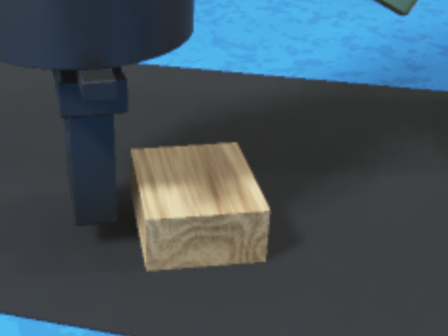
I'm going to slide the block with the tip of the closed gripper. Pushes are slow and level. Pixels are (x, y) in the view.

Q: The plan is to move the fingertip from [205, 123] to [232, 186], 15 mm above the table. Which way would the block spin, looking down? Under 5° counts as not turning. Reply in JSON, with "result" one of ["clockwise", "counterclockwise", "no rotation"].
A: {"result": "clockwise"}
